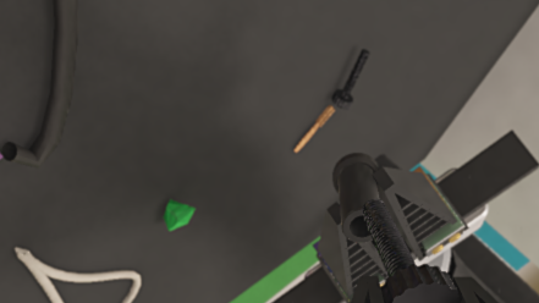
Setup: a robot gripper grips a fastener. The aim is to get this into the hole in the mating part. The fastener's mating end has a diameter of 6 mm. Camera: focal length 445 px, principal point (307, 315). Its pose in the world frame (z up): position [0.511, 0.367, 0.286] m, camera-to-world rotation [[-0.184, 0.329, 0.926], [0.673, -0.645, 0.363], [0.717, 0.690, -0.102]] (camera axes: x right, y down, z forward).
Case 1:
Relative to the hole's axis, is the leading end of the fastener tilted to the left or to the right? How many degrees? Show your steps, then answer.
Leading end at (373, 209)
30 mm back along its center line: (411, 289)
If it were straight, that would be at (388, 295)
The difference has a component of 23.3 px to the right
At about 5.39 px/mm, that's 23.3 / 5.39 = 4.3 mm
Its tail end leans asin(4.3 / 30) = 8° that way, so its leading end points to the left
So: 8° left
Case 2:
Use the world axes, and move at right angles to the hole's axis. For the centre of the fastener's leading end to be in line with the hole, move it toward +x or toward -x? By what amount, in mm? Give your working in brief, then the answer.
Move to the right ≈ -3.2 mm, along [-0.38, 0.69, 0.61]
Move away from the viewer ≈ 6.3 mm, along [0.83, -0.04, 0.56]
x: -3.2 × -0.38 + 6.3 × 0.83 = 6.4 mm
So: 6.4 mm +x
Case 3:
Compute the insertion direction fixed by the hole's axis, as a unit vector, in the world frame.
[0.41, 0.72, -0.56]
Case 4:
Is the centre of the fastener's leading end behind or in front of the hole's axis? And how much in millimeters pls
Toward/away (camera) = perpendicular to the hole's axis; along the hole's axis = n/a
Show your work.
Leading end at (373, 209), hole at (362, 226)
Gap along the axis ≈ 2.9 mm
Pushed straight in, it lands at (372, 202)
Its miss has a component of 21.6 px toward the viewer
Scale that way ≈ 3.43 px/mm
Offset = 21.6 / 3.43 = 6.3 mm
So: 6.3 mm in front
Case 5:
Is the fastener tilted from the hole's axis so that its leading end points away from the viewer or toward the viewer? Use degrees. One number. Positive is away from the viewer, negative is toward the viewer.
1
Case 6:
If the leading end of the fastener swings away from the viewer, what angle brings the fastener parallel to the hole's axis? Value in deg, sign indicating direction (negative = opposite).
-1
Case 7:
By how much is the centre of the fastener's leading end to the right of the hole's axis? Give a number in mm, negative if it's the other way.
3.2
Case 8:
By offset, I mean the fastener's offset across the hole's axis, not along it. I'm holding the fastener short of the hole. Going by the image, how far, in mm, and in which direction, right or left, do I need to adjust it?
3.2 mm, left
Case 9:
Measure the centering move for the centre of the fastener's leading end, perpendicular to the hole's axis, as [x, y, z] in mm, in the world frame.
[6.4, -2.4, 1.6]
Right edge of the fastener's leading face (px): (385, 206)
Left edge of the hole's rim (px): (349, 228)
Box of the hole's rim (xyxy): [349, 215, 376, 237]
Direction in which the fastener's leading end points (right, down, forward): [-0.13, -0.68, 0.72]
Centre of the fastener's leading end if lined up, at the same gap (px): (363, 233)
